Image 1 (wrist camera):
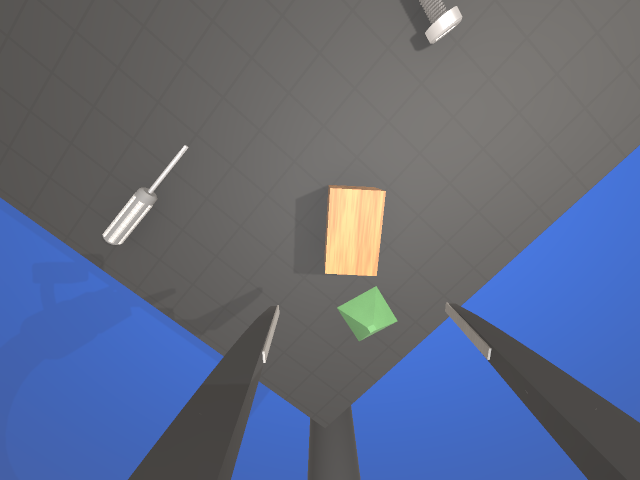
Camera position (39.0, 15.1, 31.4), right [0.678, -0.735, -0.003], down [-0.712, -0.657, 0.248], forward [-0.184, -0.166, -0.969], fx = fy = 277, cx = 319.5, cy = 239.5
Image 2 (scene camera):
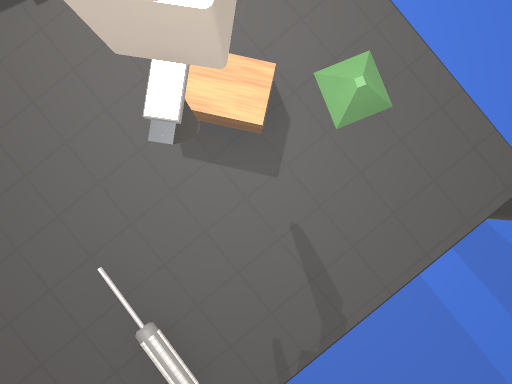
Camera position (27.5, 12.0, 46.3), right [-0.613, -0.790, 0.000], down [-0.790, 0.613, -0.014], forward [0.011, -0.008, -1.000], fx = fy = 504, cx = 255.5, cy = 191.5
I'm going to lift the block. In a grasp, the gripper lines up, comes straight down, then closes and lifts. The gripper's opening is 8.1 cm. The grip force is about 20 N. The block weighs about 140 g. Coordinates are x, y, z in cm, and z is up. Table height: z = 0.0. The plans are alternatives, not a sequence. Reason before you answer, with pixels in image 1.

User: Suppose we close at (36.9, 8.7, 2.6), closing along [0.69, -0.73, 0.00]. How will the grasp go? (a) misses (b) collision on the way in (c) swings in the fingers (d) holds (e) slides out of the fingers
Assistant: Open fingertips: (313, 227) and (390, 226)
Their height above the table: 2.6 cm
Way in: clear.
The fingers overlap it by 2.9 cm from their tips.
Width at the pads: 5.1 cm
Once gripped, the pads press on it head-on.
Weight: about 140 g
Center of mass: (351, 227), 0.2 cm horizontally from the middle of where it's gripped
The pads can hold that.
Answer: d

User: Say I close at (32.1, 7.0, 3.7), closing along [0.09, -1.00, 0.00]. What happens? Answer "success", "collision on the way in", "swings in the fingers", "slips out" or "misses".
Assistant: Open fingertips: (302, 249) and (362, 293)
Their height above the table: 3.7 cm
Way in: clear.
The fingers overlap it by 1.9 cm from their tips.
They meet a corner or a slope.
That's too steep for friction to hold.
Answer: slips out

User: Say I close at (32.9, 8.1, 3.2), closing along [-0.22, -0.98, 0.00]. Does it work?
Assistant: Open fingertips: (308, 227) and (350, 287)
Their height above the table: 3.2 cm
Way in: clear.
The fingers overlap it by 2.4 cm from their tips.
They meet a corner or a slope.
That's too steep for friction to hold.
Answer: No
